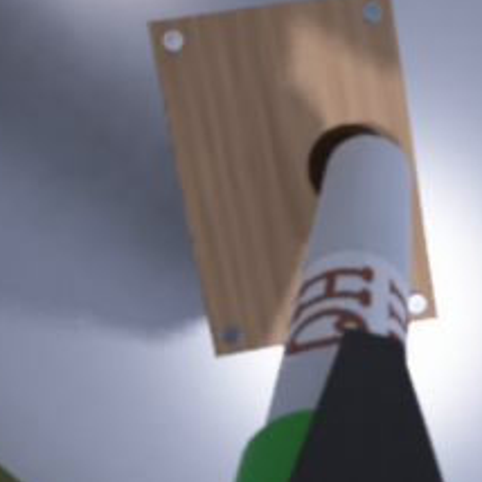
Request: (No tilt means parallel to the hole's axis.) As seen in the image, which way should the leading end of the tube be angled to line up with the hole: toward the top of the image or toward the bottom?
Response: bottom
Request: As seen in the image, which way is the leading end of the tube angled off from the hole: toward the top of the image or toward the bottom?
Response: top
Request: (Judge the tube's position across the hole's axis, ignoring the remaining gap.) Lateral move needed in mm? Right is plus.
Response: -4.1 mm
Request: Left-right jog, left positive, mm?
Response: 4.1 mm
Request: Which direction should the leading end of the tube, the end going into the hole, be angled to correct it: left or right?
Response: left
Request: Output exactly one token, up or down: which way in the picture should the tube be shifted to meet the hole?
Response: up
